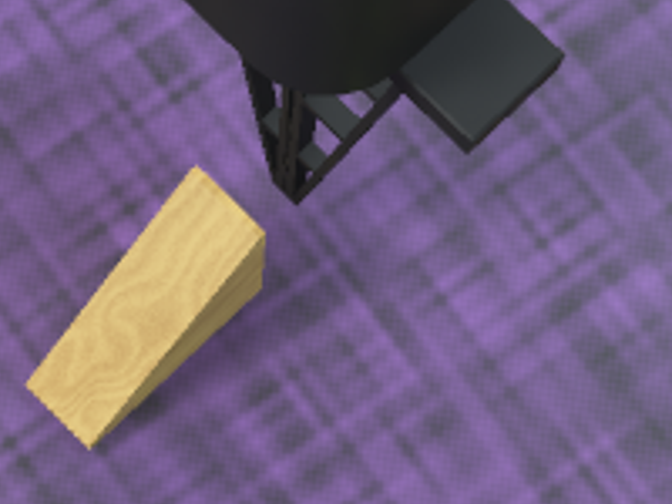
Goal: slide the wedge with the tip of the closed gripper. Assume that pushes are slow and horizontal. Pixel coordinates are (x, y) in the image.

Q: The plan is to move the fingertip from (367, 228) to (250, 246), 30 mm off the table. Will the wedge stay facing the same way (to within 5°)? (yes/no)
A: yes
